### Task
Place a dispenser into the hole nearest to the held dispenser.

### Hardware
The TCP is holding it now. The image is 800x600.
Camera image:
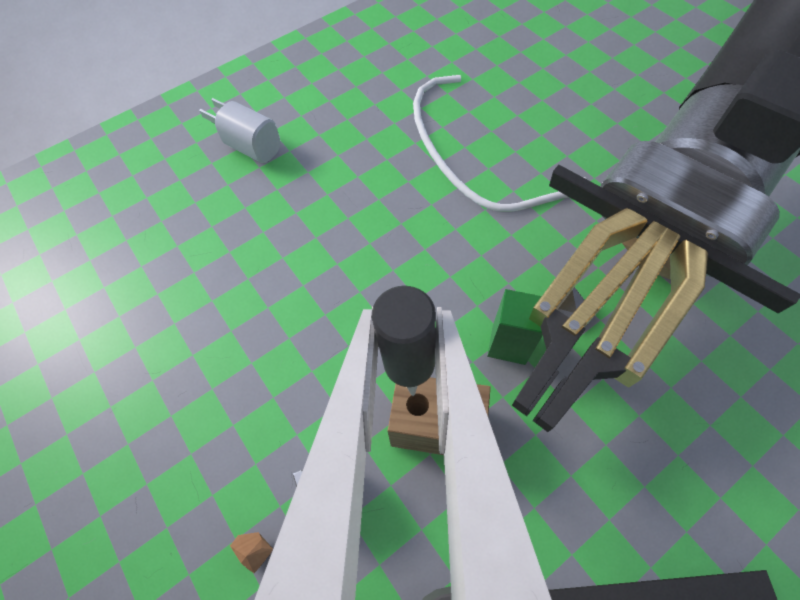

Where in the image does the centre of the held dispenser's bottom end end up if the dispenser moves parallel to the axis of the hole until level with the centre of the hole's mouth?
(413, 411)

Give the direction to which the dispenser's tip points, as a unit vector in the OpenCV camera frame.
[0.07, 0.47, 0.88]

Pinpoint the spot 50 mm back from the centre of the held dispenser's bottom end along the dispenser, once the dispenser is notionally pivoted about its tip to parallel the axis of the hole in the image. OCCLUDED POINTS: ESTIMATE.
(412, 349)

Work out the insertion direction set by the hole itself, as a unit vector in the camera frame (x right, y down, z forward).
[0.04, 0.46, 0.88]

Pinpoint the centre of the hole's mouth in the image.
(417, 404)

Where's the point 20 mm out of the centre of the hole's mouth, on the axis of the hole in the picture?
(417, 392)

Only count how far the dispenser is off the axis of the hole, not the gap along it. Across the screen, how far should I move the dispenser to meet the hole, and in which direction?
2 mm to the right

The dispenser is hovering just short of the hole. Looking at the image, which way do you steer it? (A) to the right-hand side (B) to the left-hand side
A

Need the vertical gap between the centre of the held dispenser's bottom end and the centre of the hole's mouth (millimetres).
31 mm

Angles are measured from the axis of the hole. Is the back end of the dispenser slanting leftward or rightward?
It slants leftward.

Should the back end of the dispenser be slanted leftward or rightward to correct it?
It should be slanted rightward.

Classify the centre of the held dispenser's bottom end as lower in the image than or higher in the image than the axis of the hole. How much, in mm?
Lower, 3 mm

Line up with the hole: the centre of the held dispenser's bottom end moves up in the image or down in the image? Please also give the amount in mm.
Up, 3 mm

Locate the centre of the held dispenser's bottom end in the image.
(412, 393)
